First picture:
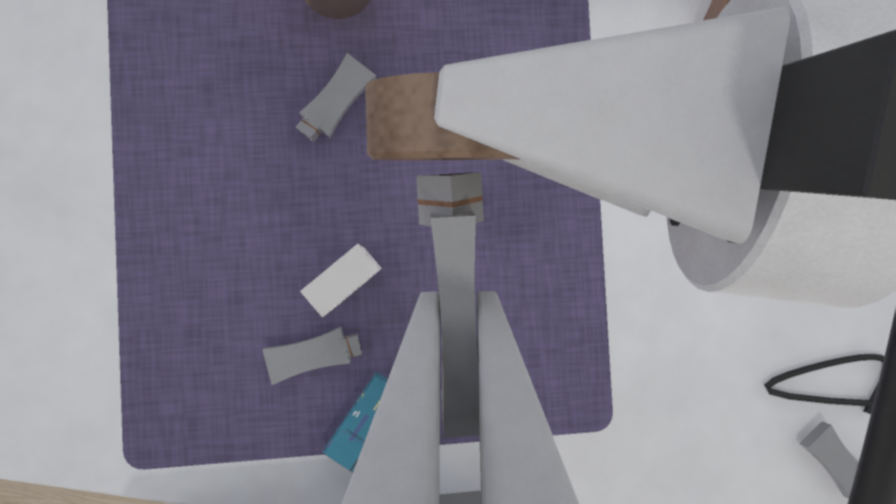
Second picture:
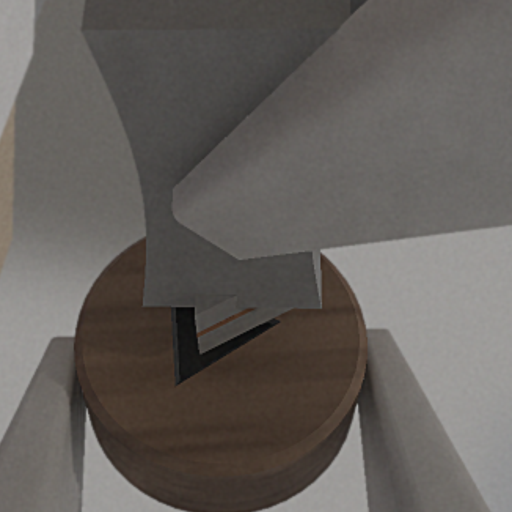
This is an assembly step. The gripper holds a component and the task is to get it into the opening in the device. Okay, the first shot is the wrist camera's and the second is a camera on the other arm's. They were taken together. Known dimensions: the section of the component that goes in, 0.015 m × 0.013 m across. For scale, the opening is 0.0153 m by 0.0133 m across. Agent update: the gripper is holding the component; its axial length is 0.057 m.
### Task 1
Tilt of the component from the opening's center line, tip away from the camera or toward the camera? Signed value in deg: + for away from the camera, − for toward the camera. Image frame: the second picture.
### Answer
+3
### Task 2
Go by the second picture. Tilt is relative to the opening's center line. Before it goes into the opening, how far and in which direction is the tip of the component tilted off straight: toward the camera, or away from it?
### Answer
3° away from the camera
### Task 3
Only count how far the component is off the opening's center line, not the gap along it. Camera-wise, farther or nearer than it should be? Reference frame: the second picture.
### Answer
Farther
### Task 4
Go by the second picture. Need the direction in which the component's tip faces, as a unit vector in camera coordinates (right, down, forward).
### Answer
[0.05, 0.52, 0.85]
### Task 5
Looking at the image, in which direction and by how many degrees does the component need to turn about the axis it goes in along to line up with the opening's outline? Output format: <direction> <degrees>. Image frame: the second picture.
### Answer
counterclockwise 6
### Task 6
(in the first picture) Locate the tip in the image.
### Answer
(449, 174)
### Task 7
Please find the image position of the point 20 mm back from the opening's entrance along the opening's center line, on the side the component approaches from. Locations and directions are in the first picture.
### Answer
(455, 246)
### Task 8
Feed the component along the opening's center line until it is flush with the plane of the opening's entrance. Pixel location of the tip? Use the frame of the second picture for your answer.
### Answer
(234, 319)
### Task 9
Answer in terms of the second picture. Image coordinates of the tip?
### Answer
(234, 306)
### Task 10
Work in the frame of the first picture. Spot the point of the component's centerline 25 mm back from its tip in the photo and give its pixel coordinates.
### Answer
(455, 284)
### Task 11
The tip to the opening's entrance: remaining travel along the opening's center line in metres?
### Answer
0.0034 m
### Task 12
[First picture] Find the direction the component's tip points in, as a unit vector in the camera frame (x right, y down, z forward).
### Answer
[-0.05, -0.99, -0.15]
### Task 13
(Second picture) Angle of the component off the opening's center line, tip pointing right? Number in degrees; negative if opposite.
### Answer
+2
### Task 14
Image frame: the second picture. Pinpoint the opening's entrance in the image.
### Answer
(208, 326)
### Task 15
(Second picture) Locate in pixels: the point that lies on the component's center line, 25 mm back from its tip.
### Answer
(228, 200)
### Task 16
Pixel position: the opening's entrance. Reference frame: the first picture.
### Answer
(454, 159)
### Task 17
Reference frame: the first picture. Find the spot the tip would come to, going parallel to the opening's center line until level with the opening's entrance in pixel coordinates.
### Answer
(449, 158)
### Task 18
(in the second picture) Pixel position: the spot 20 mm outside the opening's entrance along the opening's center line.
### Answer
(206, 243)
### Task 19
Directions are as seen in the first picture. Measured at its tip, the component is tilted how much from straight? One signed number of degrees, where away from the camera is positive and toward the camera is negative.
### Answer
-2°
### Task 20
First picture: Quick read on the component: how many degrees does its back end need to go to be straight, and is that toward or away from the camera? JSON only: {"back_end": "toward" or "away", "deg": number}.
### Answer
{"back_end": "toward", "deg": 2}
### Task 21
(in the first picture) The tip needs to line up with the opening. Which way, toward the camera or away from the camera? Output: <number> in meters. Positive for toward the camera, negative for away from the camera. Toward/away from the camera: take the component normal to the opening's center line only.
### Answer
-0.0035
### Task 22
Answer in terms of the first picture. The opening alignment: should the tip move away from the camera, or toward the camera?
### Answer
Away
